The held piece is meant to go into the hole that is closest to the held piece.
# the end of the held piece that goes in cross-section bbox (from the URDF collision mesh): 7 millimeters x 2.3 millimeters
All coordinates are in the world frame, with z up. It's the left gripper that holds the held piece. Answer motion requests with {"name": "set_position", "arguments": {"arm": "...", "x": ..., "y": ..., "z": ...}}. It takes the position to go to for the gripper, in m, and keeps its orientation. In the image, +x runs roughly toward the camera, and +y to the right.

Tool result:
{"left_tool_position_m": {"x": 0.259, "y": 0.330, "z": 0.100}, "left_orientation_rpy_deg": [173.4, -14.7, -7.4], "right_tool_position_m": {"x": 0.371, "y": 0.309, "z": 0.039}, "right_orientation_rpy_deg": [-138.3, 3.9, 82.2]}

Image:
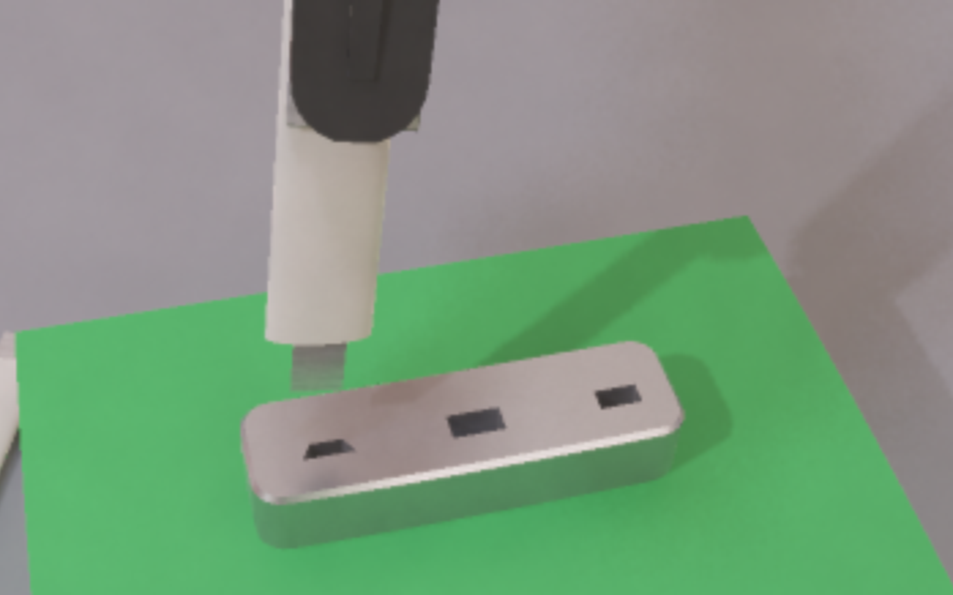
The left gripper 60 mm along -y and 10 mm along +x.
{"name": "set_position", "arguments": {"arm": "left", "x": 0.269, "y": 0.270, "z": 0.100}}
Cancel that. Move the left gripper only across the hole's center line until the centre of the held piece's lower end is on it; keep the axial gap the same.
{"name": "set_position", "arguments": {"arm": "left", "x": 0.261, "y": 0.331, "z": 0.100}}
